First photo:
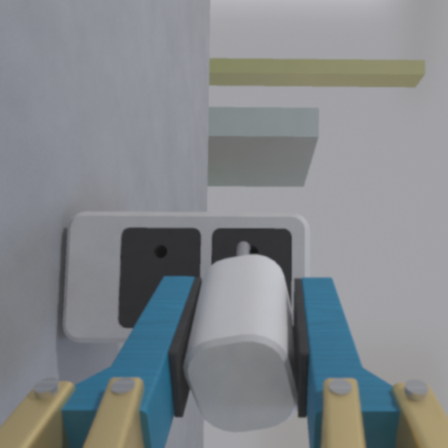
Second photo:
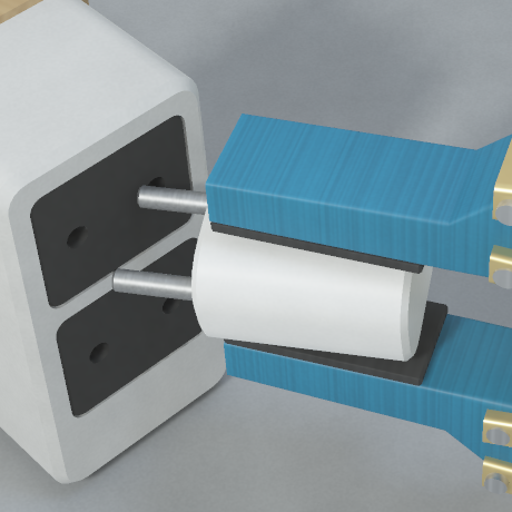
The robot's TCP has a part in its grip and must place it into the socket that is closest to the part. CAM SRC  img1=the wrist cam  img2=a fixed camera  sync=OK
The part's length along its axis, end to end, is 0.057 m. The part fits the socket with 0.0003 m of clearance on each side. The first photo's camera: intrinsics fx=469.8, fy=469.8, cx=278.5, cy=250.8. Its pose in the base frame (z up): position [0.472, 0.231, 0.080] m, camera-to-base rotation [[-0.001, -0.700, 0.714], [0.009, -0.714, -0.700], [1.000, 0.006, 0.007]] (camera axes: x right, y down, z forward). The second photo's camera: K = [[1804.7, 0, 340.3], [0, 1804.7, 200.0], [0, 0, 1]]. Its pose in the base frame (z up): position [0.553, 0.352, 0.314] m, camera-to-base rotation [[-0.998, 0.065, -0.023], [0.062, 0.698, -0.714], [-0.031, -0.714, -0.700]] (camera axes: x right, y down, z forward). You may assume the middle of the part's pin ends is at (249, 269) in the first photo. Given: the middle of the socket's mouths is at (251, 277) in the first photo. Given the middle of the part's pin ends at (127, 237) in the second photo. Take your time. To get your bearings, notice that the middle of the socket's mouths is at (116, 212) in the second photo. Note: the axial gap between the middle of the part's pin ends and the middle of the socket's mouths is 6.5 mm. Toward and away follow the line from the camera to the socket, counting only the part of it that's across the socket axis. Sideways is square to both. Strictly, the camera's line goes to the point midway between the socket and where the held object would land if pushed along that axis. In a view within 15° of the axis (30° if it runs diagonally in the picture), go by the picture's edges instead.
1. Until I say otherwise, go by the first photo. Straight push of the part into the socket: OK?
Not yet. Swing the part's rear end 35.0 deg up in the image, pivoting on its leading end. Twist it 12.1 deg clockwise, as seen from its rear end. Shift the part 2.6 mm down in the image. Then guide it straight in.

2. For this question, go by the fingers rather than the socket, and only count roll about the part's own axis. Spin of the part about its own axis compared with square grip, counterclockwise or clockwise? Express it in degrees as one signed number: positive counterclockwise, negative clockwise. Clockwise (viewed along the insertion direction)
11.8
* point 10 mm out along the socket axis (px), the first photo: (249, 276)
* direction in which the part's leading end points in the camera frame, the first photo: [-0.02, -0.49, 0.87]
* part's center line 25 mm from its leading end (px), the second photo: (254, 252)
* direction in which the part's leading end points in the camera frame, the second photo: [-0.98, -0.11, 0.18]
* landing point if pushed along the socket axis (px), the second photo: (106, 220)
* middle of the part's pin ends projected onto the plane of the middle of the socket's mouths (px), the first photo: (250, 270)
